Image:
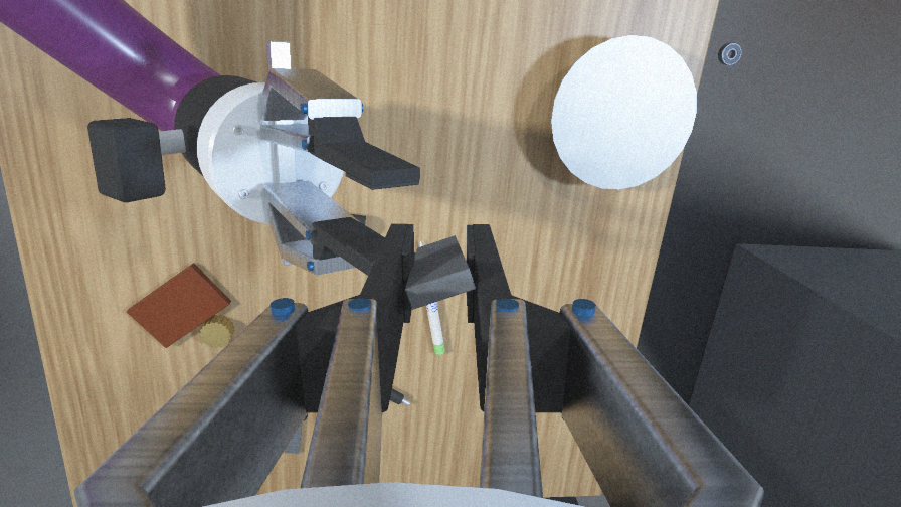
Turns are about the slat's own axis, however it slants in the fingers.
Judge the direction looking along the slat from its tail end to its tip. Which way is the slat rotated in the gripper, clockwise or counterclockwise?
Counterclockwise

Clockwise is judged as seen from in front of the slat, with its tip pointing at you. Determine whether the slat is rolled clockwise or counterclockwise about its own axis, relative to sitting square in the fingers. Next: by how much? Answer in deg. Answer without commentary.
Clockwise, 18 degrees

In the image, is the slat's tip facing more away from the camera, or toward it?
Away

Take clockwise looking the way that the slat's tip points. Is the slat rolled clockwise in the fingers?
No

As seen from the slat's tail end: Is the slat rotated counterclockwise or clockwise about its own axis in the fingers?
Counterclockwise
